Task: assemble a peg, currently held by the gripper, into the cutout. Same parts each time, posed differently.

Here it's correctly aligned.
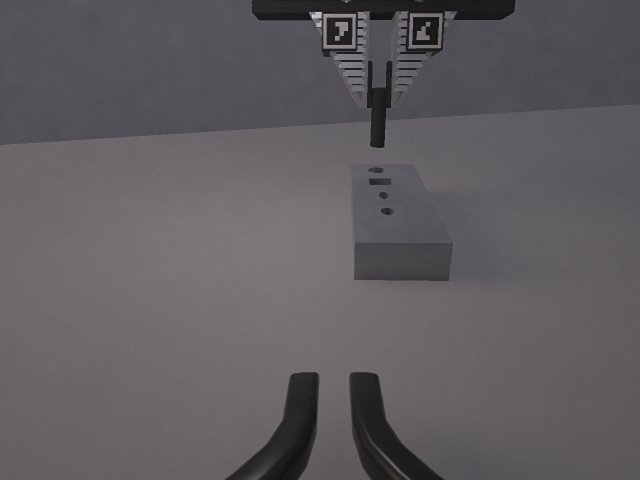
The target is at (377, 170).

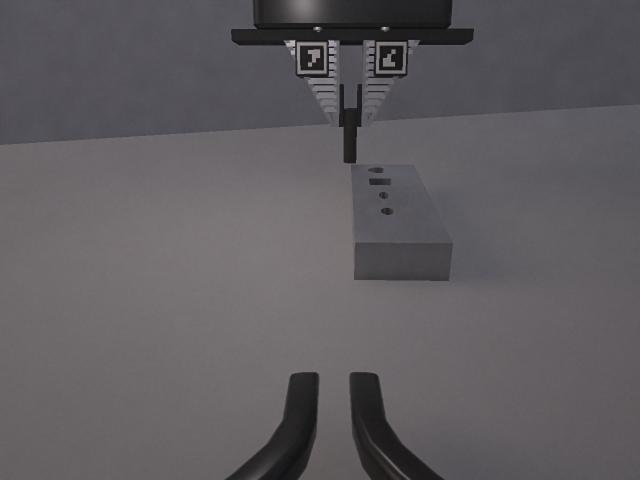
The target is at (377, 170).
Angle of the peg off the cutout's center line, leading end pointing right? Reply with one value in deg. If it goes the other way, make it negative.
0

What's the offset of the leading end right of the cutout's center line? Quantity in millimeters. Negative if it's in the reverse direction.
-14.7

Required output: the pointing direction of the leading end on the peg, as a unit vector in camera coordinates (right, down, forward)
[0.00, 0.92, 0.38]

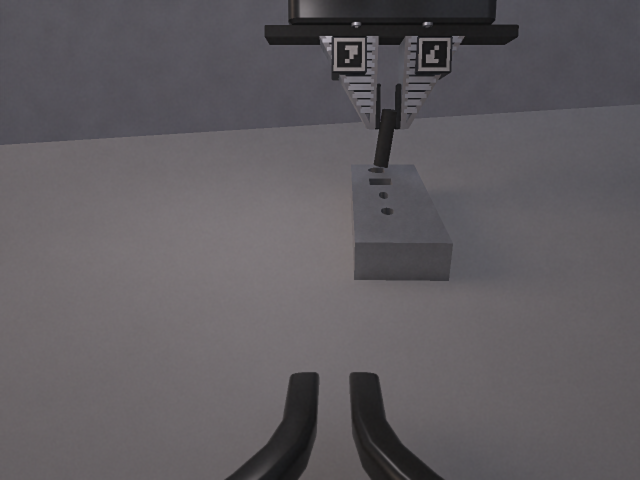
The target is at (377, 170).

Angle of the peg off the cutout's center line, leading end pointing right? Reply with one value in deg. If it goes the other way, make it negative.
-7

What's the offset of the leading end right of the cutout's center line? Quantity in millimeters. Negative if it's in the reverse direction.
2.1

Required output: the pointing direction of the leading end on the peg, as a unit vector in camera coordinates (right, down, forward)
[-0.12, 0.92, 0.38]

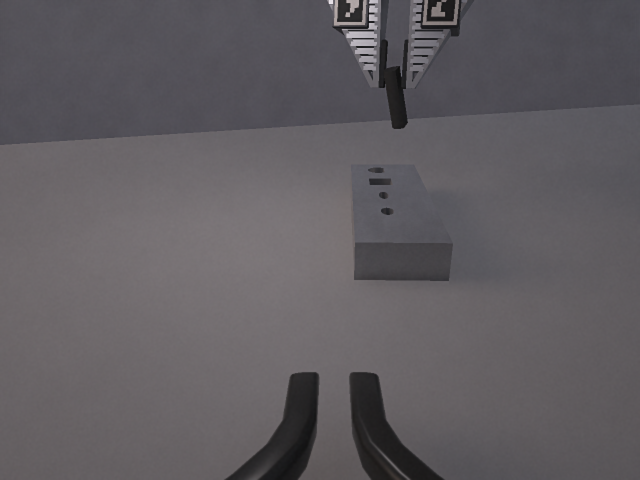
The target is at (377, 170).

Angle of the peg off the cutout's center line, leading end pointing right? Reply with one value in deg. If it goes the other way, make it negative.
12

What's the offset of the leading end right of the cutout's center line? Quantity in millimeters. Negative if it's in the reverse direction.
11.0

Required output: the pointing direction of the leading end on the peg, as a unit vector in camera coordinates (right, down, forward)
[0.22, 0.84, 0.50]

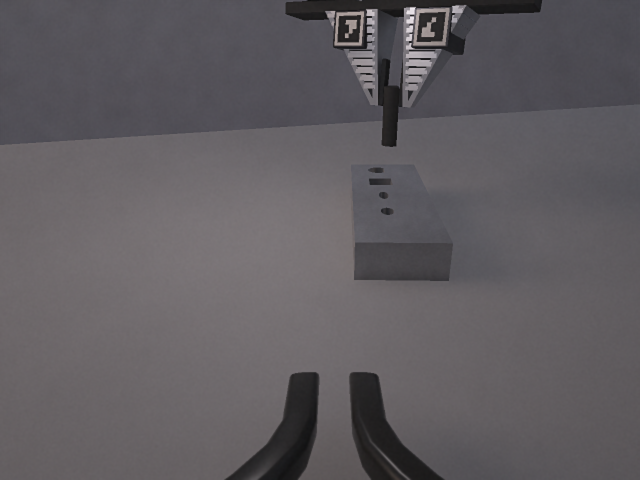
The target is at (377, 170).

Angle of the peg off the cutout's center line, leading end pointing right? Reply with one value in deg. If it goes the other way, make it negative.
0

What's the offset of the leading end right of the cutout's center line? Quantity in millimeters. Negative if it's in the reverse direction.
6.0

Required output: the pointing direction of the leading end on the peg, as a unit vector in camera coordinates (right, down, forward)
[0.00, 0.91, 0.41]
